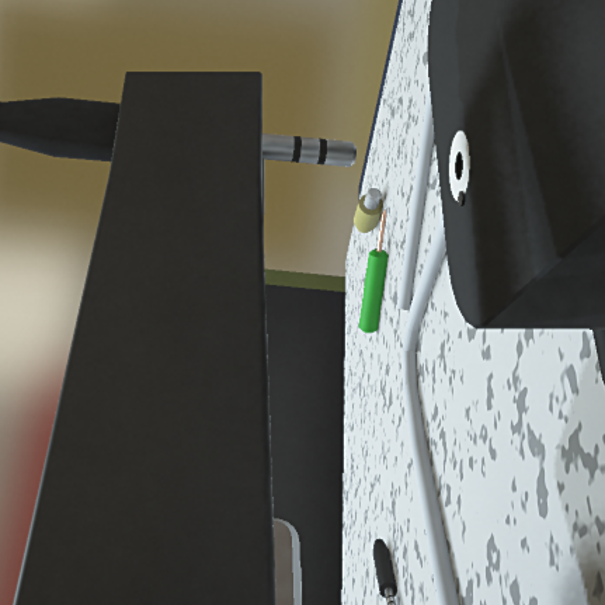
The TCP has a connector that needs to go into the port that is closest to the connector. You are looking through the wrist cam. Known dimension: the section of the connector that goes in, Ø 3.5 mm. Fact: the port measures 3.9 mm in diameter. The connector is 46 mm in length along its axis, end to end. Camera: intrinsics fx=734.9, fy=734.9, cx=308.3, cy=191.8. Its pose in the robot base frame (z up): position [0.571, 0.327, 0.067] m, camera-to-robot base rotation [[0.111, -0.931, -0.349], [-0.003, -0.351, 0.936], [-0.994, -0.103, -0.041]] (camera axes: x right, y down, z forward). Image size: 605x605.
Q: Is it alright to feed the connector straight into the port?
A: Not yet. Swing the connector's back end 4 degrees down in the image and 5 degrees away from the camera, pivoting on its tip. Shift the connector 1.2 mm down in the image and 4.1 mm toward the camera. Then slide it straight in.
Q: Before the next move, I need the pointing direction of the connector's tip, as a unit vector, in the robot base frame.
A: [-0.03, 0.13, -0.99]
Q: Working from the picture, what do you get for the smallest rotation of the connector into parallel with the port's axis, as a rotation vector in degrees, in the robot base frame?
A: [-4, -5, -1]
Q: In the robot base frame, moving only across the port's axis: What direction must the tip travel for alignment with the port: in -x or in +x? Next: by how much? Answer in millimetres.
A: +x, 0.1 mm
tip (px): [354, 154]
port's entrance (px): [459, 166]
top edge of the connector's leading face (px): [355, 145]
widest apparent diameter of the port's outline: 29 px
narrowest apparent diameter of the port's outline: 8 px
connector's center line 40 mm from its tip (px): [50, 126]
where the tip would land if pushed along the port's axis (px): [451, 156]
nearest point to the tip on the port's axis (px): [358, 163]
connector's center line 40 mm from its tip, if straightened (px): [55, 147]
